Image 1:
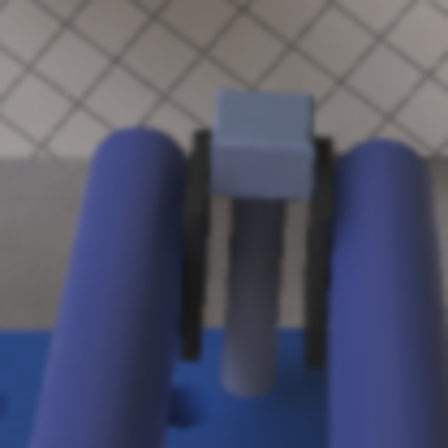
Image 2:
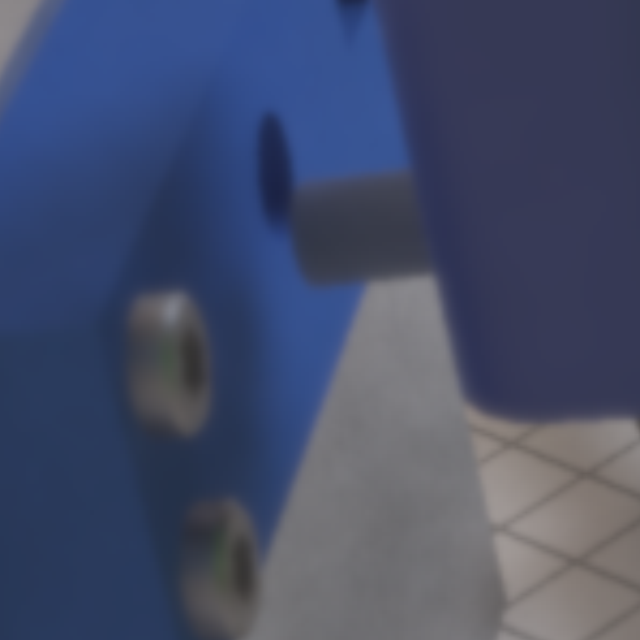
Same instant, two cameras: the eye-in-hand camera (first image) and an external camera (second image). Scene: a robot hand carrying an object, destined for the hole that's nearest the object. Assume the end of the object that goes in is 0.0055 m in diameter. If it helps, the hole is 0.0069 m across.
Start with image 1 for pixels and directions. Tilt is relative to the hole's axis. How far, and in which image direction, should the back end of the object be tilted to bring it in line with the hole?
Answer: 5° to the left
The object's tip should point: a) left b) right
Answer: b
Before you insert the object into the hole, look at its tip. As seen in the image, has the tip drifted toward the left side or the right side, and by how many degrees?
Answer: The left side, 5 degrees
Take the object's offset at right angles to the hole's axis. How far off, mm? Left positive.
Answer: -6.5 mm
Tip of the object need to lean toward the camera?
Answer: Yes
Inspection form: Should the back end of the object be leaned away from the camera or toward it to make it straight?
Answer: The back end should be leaned 4° away from the camera.
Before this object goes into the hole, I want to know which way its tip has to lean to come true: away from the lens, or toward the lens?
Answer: Toward the lens
